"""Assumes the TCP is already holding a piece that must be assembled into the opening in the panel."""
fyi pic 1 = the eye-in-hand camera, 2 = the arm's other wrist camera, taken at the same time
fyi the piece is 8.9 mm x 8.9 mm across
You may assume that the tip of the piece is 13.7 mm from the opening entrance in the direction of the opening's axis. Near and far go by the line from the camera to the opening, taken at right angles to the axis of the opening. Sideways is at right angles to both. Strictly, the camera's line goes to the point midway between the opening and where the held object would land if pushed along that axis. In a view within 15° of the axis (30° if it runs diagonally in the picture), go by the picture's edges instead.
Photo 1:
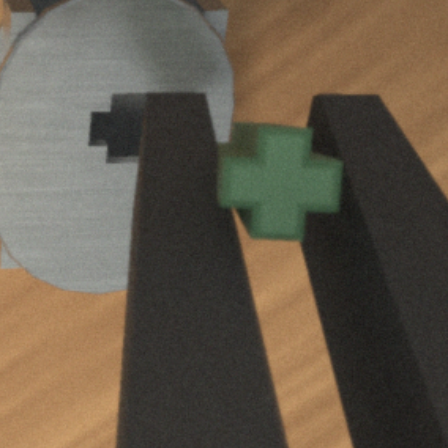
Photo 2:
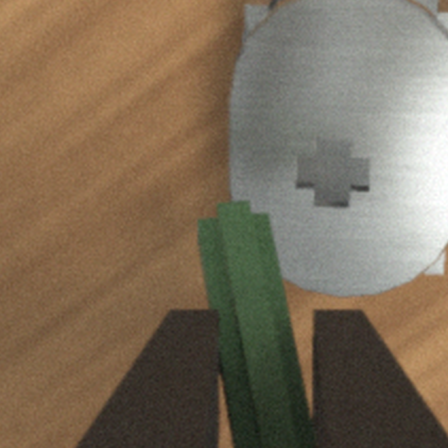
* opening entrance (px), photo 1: [127, 128]
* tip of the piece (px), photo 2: [231, 223]
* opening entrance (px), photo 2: [332, 173]
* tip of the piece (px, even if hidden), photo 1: [247, 159]
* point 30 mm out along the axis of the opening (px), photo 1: [179, 234]
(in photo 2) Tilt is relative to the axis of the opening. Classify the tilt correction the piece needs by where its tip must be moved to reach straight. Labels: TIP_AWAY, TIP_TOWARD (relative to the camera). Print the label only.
TIP_AWAY
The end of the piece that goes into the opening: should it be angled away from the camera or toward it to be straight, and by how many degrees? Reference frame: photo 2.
Away from the camera, 19.0°
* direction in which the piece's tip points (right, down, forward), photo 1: [0.21, -0.15, 0.97]
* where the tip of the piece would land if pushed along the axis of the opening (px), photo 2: [243, 179]
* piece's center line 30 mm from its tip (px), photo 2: [268, 413]
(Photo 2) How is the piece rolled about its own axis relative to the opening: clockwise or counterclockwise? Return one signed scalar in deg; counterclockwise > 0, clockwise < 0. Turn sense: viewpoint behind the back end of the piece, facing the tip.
0.0
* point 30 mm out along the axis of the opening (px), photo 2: [316, 277]
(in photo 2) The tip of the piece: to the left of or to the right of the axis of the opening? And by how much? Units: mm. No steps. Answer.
left, 11.2 mm
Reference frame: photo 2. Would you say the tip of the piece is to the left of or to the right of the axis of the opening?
left
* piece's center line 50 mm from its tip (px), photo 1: [278, 182]
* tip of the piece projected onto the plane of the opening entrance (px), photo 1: [218, 116]
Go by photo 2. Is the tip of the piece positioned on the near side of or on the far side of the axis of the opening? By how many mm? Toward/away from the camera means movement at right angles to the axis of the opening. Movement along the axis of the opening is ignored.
far side, 3.5 mm
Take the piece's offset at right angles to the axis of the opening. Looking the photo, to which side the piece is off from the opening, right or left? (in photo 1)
Right
